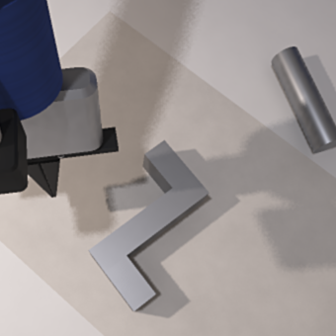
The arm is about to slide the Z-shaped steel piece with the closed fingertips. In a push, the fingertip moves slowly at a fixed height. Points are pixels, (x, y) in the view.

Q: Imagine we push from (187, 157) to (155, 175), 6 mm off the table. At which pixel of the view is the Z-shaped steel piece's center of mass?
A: (148, 224)

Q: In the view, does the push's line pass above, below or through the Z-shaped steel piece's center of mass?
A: Above it

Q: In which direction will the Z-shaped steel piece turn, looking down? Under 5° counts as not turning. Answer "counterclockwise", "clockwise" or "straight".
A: counterclockwise
